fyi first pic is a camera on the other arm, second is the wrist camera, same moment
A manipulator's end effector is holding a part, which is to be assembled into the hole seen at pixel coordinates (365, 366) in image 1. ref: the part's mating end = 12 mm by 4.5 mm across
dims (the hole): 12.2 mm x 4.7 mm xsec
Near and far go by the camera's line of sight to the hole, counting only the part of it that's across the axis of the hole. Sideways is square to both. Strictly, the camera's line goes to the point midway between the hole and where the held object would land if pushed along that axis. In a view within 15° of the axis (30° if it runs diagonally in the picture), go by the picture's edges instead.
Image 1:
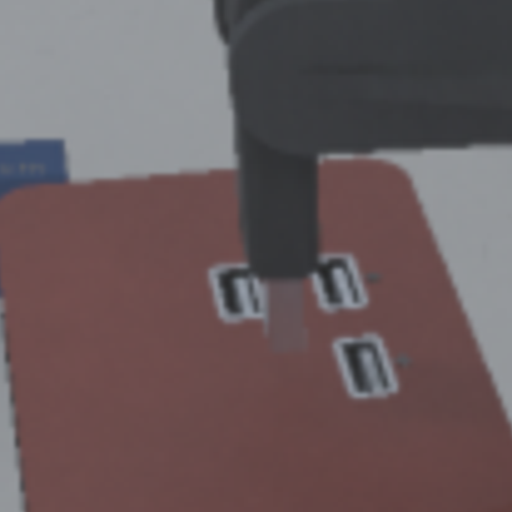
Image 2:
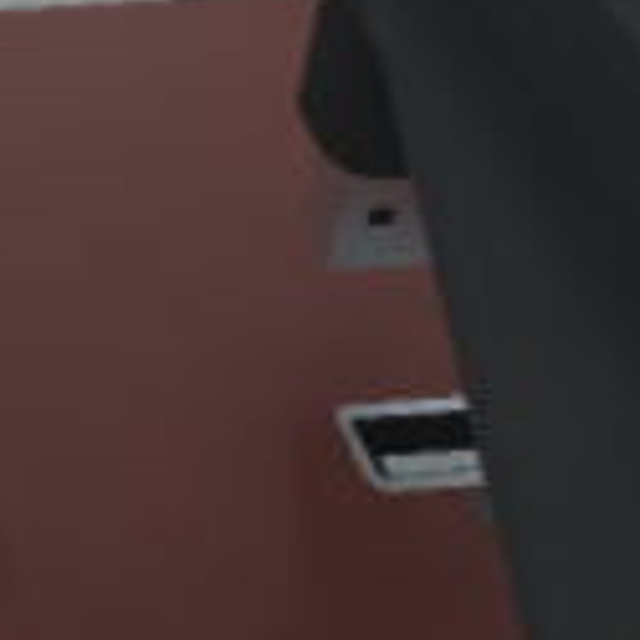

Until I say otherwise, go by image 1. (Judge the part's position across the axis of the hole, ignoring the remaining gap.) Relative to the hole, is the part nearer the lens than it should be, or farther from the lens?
Nearer

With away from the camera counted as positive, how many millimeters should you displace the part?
2 mm

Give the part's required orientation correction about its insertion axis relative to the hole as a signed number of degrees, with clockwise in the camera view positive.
-3°

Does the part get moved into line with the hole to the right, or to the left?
right

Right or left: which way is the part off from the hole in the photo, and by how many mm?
Left, 11 mm

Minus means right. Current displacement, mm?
11 mm
